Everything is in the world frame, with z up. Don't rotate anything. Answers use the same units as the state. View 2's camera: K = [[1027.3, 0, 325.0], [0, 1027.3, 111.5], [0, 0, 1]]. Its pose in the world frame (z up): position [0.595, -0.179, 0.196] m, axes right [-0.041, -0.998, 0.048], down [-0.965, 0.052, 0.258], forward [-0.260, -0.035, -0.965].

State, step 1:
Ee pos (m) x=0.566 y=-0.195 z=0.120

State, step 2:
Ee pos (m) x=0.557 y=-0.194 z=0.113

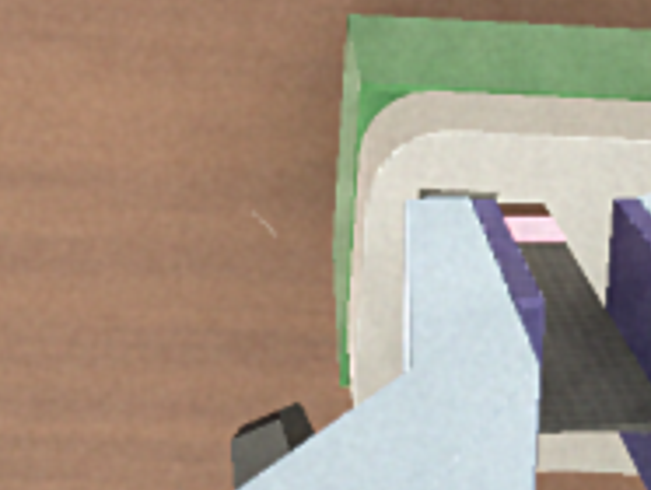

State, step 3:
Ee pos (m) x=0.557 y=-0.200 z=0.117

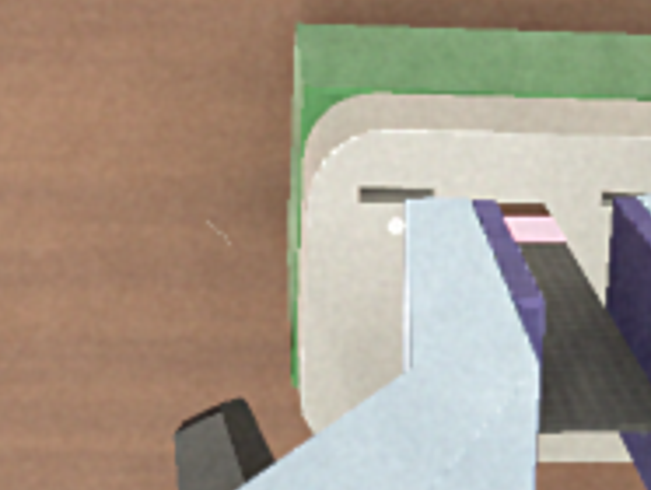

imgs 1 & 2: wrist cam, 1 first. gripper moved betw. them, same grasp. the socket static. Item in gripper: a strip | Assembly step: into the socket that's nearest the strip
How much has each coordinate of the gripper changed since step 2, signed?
x=0.000 y=-0.006 z=0.004
